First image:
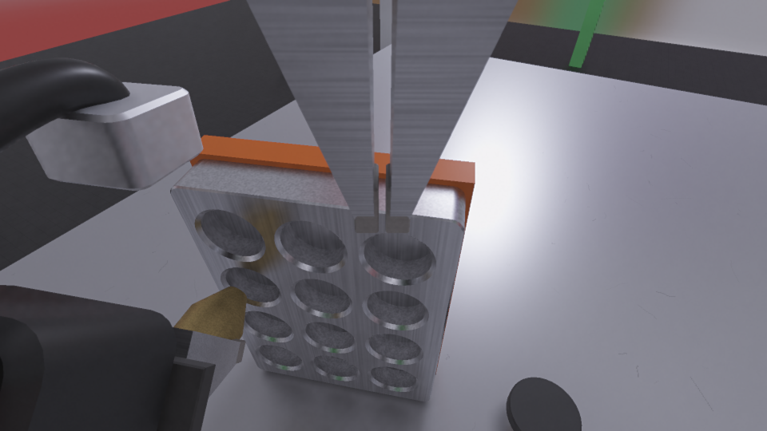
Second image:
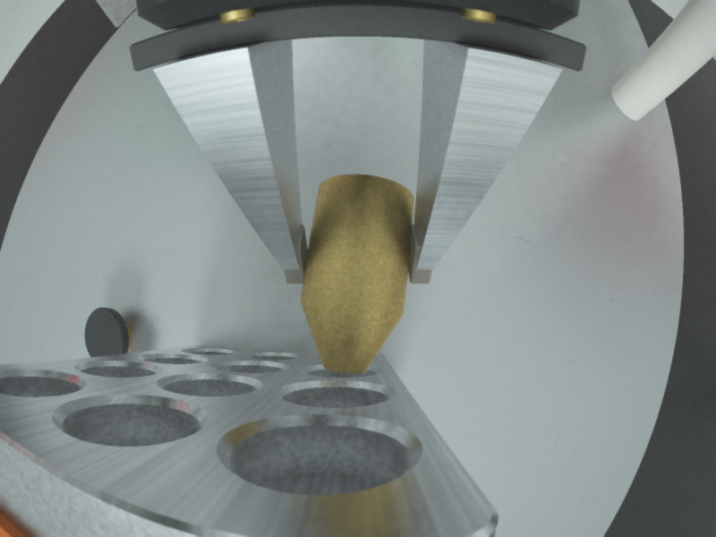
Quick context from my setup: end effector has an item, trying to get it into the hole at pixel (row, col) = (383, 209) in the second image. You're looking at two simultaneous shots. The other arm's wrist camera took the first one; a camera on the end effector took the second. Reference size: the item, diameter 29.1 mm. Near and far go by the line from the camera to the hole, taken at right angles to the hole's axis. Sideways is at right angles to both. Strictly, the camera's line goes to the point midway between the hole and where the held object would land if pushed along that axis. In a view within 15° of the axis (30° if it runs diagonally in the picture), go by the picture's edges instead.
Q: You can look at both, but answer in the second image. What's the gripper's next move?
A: Tilt the item's back end 7° left, pivoting on its tip. Shift the item 40.6 mm left and 16.9 mm away from the camera. Then slide it straight in.
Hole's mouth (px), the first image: x=321, y=299
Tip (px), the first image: x=237, y=293
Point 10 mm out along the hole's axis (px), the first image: x=315, y=315
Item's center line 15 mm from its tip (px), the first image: x=219, y=316
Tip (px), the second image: x=344, y=369
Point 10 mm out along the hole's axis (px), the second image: x=208, y=352
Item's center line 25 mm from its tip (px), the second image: x=355, y=281
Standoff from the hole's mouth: 7.8 mm
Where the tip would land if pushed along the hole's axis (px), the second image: x=344, y=396
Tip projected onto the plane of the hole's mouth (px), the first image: x=243, y=281

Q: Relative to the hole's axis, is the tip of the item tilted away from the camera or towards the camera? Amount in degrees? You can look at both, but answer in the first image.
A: 4° towards

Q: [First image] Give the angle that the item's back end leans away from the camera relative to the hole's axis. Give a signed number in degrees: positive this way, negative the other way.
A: +4

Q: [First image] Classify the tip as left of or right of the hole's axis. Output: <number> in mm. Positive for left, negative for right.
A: +41.8

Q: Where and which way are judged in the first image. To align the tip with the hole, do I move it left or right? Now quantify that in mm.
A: 41.8 mm right
